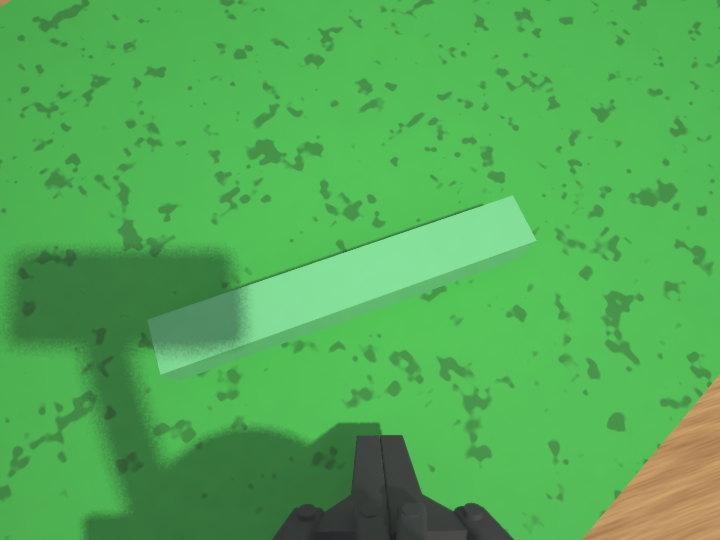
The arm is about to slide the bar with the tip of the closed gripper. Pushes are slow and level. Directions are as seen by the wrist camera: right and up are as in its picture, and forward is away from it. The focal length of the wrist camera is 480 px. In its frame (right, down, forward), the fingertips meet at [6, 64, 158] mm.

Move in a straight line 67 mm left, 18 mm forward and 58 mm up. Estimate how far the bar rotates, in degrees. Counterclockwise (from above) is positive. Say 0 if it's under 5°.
-24

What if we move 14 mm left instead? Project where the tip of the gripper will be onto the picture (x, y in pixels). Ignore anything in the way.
[337, 465]

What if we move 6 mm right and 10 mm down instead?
[398, 494]
